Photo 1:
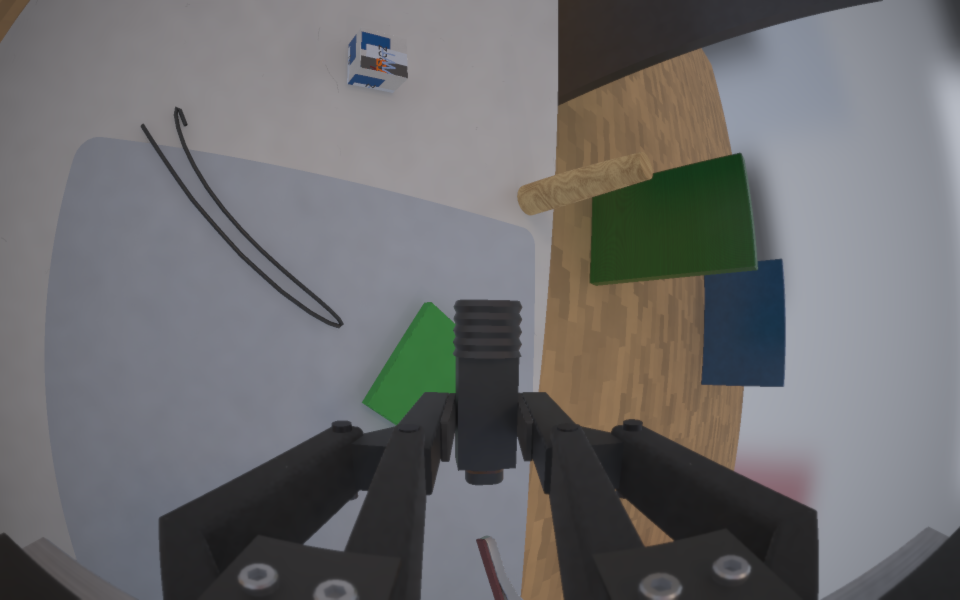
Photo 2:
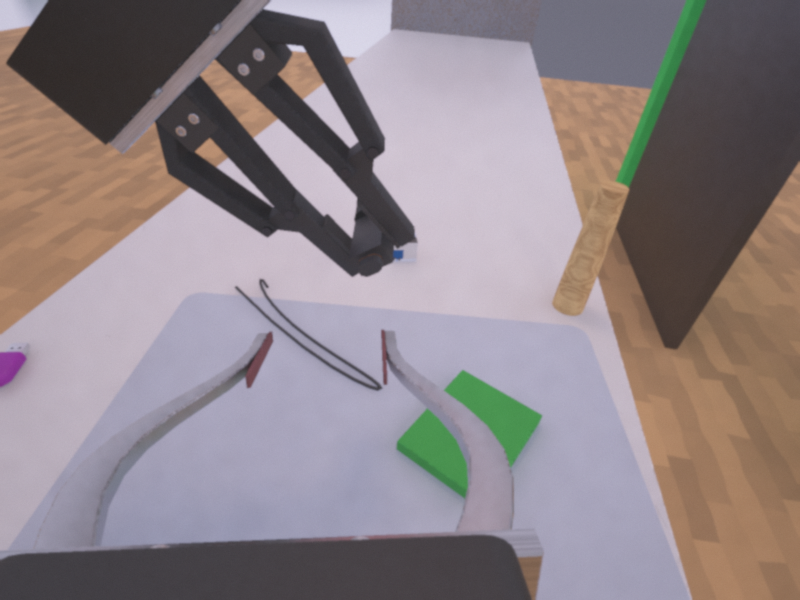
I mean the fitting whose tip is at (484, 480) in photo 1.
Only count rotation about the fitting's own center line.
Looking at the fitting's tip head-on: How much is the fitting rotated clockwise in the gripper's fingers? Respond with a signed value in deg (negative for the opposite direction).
+7.6
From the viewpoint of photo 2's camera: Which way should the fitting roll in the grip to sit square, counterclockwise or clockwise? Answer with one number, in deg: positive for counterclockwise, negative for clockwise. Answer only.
+7.6
